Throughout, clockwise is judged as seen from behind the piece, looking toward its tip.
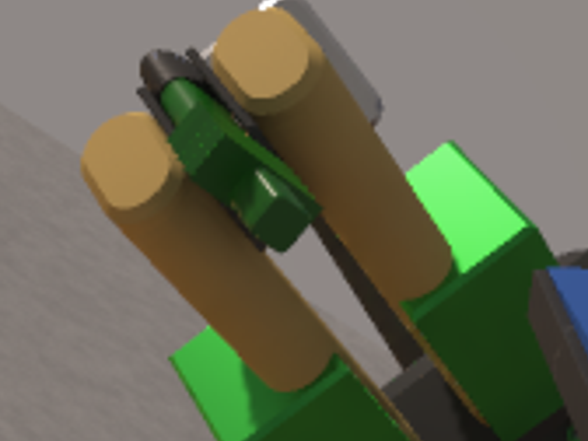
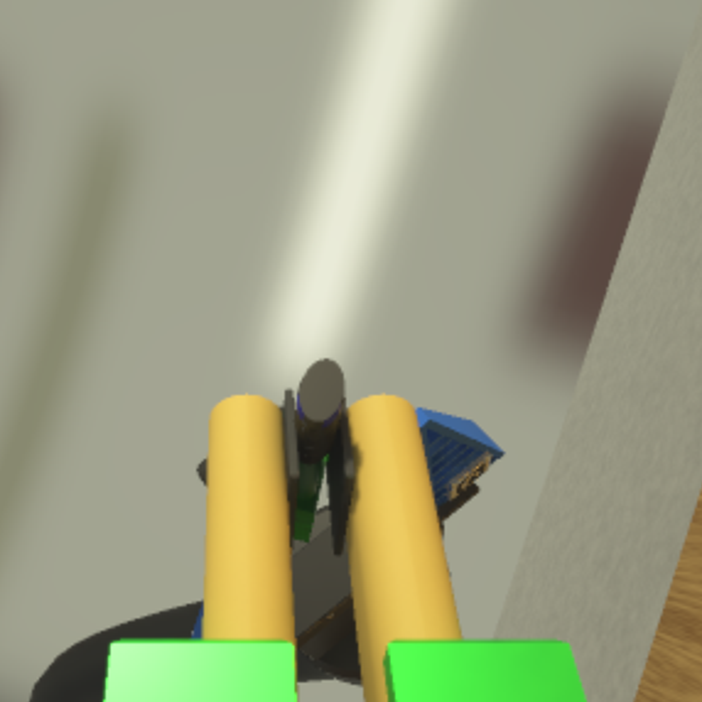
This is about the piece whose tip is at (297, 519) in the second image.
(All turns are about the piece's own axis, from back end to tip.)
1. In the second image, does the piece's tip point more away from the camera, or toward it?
Away

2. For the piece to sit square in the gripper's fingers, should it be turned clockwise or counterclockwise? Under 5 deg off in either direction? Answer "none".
Counterclockwise

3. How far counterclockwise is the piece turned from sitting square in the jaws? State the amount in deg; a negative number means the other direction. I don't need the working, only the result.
-14
